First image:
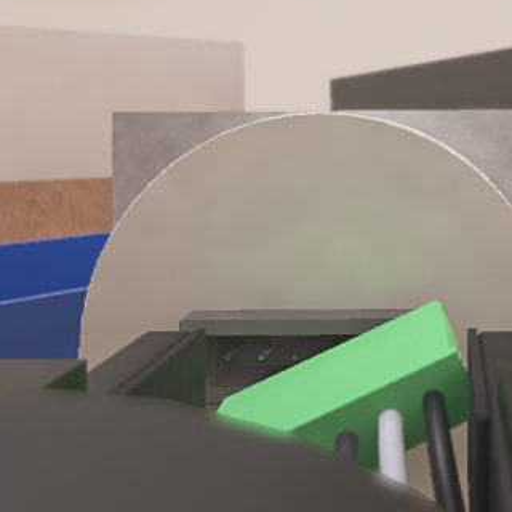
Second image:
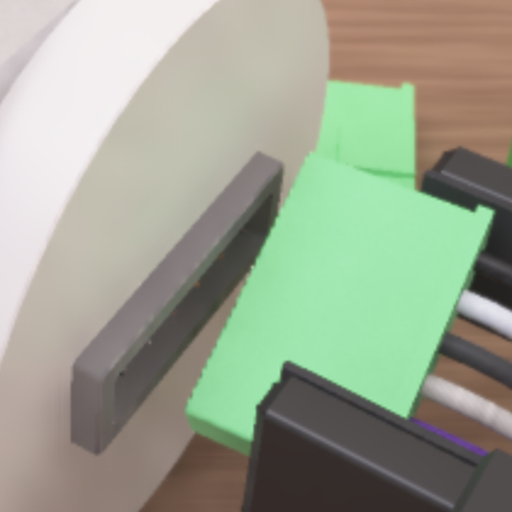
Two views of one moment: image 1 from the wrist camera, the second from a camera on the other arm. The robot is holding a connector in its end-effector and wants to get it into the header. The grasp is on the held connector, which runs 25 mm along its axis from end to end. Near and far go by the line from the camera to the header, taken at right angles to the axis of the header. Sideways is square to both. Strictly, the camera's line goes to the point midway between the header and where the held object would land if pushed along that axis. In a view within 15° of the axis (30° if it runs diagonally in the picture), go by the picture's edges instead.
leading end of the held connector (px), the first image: (342, 370)
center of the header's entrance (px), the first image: (310, 360)
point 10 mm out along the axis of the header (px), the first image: (295, 385)
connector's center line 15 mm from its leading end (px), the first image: (333, 414)
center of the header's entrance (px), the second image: (196, 303)
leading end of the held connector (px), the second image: (250, 287)
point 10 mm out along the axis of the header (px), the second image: (265, 336)
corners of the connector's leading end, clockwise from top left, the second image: (309, 149), (311, 176), (189, 430), (183, 411)
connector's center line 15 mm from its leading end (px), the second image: (359, 332)
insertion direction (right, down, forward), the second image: [-0.82, -0.37, 0.43]
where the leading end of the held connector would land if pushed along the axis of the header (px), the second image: (221, 273)
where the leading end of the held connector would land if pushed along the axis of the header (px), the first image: (346, 360)

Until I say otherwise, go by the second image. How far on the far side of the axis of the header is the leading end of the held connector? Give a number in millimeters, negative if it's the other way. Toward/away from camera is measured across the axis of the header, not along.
4.1

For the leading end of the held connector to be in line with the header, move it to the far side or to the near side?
near side

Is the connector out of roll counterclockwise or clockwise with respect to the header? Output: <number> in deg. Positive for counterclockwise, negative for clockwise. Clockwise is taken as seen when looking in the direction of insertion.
23

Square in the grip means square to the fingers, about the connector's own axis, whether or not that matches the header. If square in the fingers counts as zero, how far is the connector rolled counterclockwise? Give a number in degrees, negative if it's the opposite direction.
24

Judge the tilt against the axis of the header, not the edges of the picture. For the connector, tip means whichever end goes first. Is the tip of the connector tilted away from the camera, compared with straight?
No

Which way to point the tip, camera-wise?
Away from the camera.

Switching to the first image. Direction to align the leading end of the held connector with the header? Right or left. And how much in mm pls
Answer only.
5.6 mm left

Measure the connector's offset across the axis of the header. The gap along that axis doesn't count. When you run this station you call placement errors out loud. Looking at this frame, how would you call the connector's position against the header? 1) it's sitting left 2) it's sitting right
2
